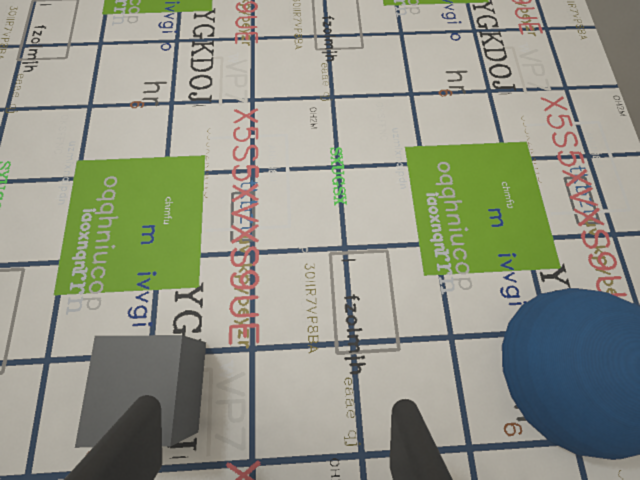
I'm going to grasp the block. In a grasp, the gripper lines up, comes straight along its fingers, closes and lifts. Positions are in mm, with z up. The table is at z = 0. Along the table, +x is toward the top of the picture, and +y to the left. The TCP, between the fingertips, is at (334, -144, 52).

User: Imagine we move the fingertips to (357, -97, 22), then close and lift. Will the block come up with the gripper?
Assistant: Yes.

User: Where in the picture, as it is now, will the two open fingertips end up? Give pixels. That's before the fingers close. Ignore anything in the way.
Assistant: (70, 353) and (239, 355)

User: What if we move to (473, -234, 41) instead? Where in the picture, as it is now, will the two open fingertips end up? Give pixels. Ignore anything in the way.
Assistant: (433, 60) and (579, 63)
